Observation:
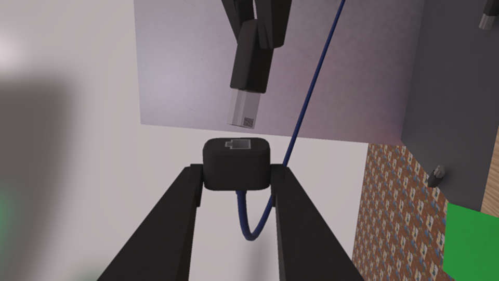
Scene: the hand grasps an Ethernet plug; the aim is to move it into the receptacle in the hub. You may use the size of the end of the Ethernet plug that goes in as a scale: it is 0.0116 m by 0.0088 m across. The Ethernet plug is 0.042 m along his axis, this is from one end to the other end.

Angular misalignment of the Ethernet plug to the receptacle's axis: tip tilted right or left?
Left
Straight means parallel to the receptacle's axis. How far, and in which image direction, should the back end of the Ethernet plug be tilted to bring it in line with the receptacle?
11° to the left
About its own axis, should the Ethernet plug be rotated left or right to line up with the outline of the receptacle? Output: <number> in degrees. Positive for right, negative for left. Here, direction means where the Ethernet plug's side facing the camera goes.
-28
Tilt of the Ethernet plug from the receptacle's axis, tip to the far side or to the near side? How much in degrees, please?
Near side, 12°
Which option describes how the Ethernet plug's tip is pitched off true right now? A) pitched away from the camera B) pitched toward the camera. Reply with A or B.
B
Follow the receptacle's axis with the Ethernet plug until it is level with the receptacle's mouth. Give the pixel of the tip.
(240, 143)
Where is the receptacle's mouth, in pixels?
(240, 144)
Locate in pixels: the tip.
(240, 126)
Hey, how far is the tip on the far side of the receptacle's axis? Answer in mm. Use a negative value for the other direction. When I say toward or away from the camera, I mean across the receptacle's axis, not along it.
0.2
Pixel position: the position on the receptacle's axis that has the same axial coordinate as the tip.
(240, 126)
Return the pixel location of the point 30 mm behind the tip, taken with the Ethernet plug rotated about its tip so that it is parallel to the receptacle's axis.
(239, 52)
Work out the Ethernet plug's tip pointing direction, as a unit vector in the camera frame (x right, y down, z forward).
[-0.19, 0.98, 0.07]
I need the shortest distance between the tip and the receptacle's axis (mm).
0.2 mm
